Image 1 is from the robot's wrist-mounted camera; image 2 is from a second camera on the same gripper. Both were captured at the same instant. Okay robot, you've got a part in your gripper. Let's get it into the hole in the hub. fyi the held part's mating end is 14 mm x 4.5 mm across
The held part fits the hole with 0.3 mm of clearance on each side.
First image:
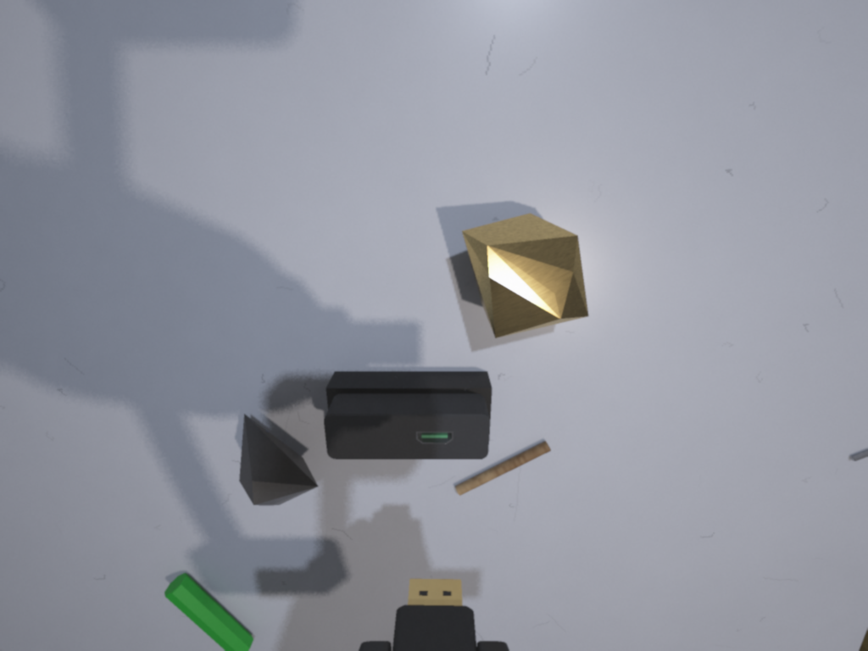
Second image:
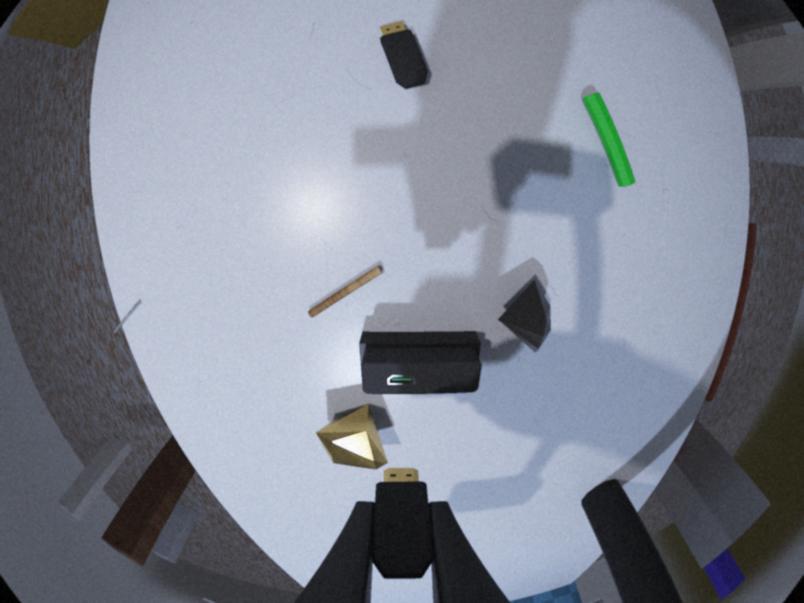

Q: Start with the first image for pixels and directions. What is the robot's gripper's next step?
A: It's lined up and straight, so guide it straight in.

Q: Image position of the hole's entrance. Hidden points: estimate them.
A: (434, 437)

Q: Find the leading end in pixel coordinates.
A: (435, 584)

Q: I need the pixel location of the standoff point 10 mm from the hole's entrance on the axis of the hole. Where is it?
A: (434, 452)

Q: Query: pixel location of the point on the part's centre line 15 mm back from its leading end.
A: (434, 643)

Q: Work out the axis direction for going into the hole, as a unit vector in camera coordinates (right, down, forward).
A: [0.00, -0.34, 0.94]

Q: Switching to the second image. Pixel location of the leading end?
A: (401, 470)

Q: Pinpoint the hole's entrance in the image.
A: (401, 380)

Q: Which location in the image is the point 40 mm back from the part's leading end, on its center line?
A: (402, 558)

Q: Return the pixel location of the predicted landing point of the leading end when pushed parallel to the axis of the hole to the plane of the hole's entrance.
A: (400, 380)

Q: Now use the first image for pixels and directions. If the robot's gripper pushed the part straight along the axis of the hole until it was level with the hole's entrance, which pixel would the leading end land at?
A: (435, 437)
